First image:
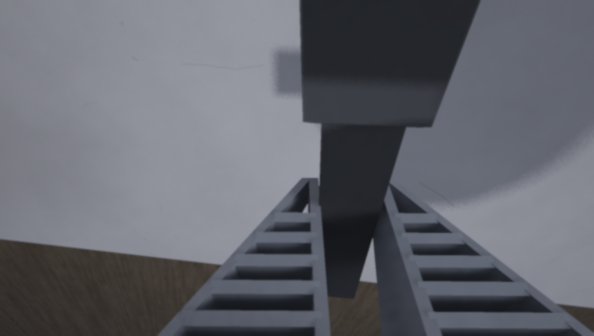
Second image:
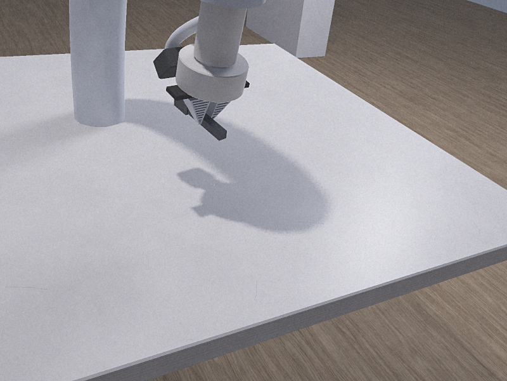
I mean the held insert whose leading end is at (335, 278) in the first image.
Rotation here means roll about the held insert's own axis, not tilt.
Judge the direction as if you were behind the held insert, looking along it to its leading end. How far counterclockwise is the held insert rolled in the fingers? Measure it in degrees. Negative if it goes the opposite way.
-5
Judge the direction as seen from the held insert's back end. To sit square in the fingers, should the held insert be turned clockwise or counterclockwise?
counterclockwise
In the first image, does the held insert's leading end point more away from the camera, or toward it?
away
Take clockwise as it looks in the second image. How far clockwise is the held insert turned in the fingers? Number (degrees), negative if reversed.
-5
